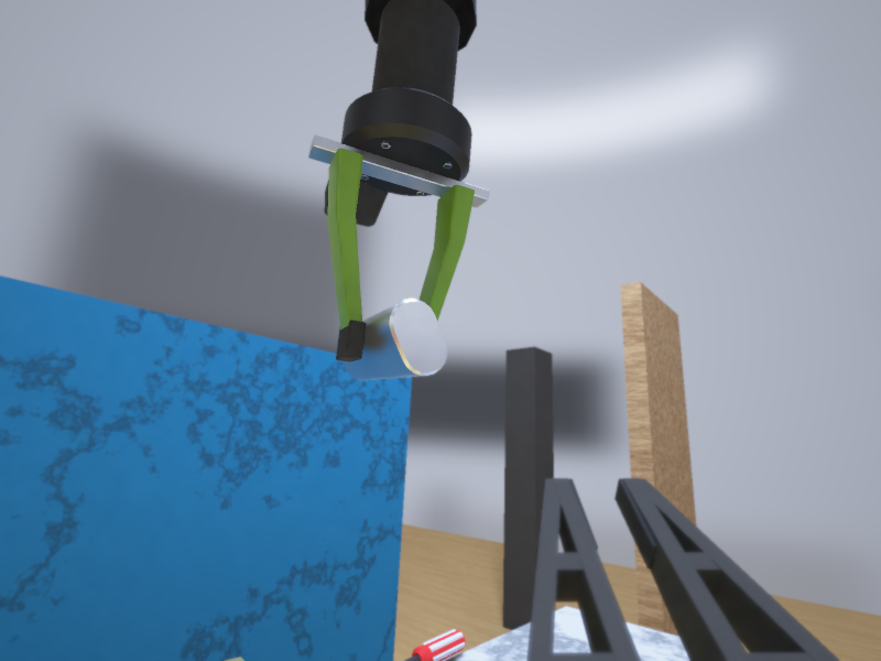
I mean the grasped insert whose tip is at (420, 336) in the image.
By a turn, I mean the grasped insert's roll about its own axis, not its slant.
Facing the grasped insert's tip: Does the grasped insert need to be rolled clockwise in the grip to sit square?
yes
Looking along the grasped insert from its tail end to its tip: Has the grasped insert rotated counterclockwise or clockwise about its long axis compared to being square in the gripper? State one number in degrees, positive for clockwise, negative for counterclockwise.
31
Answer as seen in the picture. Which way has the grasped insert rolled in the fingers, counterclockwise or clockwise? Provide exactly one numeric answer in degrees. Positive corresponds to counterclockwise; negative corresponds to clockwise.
31
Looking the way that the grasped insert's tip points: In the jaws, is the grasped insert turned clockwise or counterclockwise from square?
clockwise
